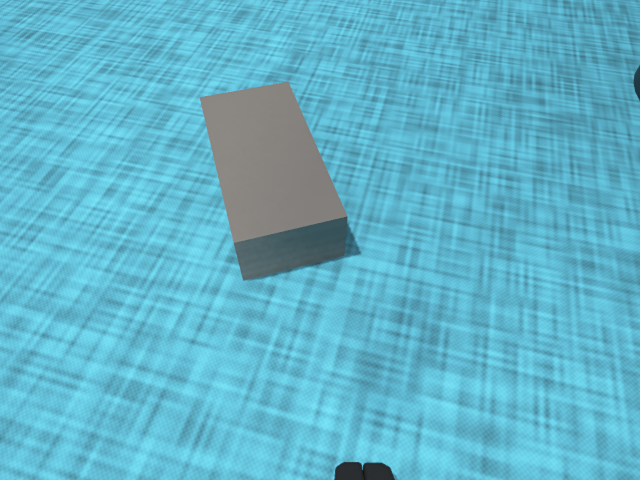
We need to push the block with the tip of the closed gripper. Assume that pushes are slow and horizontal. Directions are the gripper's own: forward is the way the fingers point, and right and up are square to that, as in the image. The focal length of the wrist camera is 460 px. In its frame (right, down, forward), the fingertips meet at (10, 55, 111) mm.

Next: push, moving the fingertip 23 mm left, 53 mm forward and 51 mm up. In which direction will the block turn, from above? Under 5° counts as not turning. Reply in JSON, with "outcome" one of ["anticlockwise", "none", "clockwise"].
{"outcome": "none"}
